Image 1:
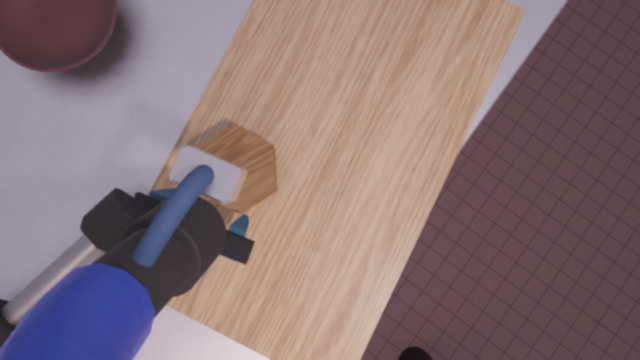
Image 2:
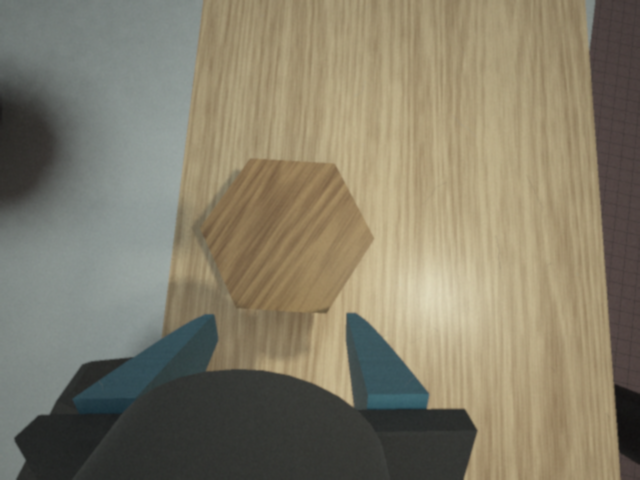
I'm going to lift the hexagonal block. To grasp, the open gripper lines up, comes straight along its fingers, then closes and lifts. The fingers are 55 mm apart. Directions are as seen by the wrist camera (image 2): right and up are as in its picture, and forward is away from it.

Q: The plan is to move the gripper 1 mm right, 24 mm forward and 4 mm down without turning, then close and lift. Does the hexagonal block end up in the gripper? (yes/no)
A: no
